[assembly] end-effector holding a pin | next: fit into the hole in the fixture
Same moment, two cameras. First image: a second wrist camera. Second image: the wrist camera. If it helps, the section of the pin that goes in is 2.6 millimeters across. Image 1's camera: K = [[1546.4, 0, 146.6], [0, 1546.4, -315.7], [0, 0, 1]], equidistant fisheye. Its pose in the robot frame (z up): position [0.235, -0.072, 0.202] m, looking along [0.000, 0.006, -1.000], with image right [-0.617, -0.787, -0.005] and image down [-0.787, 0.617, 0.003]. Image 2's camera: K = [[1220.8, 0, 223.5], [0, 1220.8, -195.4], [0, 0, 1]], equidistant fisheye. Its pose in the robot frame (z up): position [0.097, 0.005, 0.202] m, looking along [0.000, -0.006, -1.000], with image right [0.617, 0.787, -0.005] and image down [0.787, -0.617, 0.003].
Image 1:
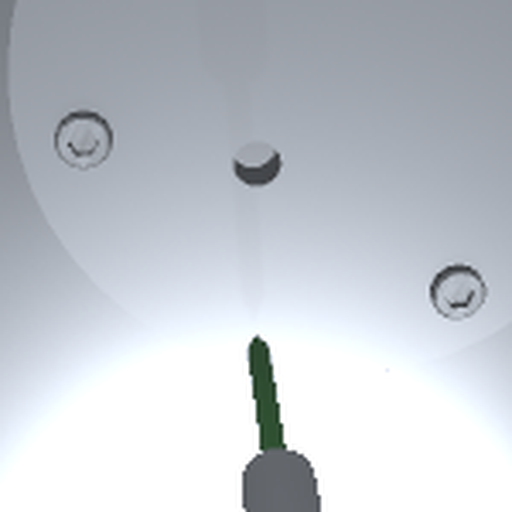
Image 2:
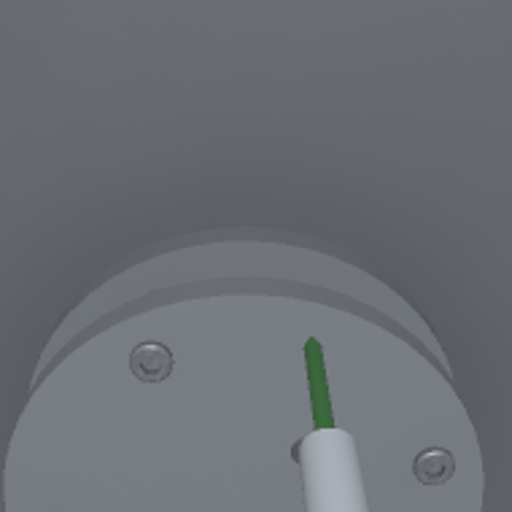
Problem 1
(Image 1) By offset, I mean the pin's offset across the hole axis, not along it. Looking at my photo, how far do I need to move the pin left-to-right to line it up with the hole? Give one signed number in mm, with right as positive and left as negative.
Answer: +3.6 mm
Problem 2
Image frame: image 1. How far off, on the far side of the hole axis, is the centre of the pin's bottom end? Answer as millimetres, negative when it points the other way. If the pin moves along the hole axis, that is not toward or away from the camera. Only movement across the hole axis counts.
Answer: 21.0
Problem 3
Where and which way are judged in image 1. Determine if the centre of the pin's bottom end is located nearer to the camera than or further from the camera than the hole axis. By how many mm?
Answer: Further, 21.0 mm
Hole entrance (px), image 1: (257, 163)
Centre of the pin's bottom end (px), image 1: (256, 336)
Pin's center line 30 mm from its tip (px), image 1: (274, 456)
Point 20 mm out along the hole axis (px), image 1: (269, 222)
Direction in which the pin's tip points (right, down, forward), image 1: [0.00, 0.00, 1.00]
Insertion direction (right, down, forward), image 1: [0.00, 0.00, 1.00]
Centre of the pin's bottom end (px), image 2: (311, 337)
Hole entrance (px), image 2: (308, 451)
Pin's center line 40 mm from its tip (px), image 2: (331, 473)
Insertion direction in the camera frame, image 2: [0.00, 0.00, 1.00]
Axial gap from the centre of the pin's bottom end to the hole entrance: 1.6 mm
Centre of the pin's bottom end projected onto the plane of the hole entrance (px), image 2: (310, 332)
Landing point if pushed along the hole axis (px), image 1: (255, 331)
